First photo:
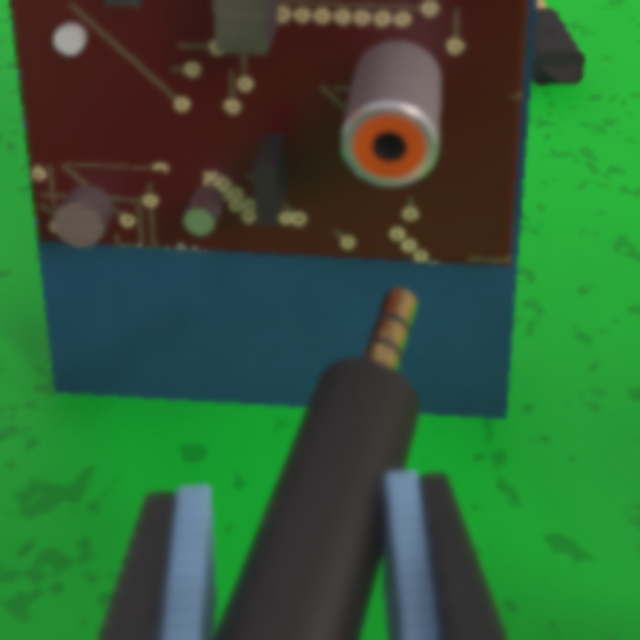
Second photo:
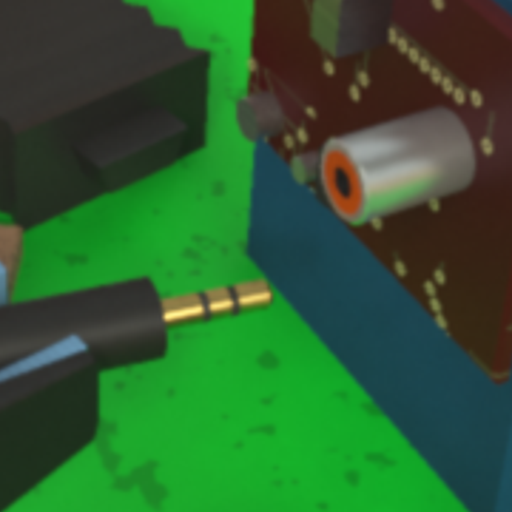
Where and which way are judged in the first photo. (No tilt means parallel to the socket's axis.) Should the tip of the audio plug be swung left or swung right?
It should be swung left.
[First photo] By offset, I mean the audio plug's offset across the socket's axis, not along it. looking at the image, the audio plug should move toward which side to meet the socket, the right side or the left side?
the left side
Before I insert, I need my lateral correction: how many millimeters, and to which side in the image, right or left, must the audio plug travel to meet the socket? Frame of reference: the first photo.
2.8 mm, left
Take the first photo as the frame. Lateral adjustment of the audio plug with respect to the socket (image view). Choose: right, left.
Left
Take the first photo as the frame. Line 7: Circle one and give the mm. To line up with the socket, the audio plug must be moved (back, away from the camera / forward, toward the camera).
Forward, toward the camera, 11.1 mm
